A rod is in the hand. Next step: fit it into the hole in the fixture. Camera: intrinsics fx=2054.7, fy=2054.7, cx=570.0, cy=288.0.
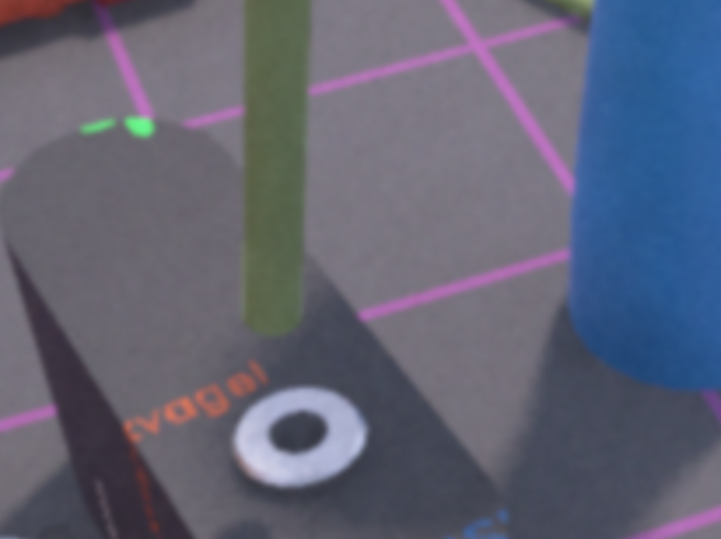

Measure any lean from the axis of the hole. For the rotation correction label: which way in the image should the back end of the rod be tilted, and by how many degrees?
Left, 9°

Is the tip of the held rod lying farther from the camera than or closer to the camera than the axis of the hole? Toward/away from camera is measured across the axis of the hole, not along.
Closer

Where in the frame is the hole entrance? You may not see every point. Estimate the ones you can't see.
x=298, y=432

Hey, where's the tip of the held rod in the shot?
x=271, y=315

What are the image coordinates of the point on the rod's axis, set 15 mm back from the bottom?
x=275, y=144

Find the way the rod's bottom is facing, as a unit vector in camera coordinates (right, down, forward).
[-0.11, 0.75, 0.66]

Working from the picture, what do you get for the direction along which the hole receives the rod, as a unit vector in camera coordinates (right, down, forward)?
[0.04, 0.74, 0.67]

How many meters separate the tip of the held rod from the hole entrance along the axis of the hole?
0.0137 m

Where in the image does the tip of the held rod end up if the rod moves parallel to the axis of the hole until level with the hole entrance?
x=297, y=450
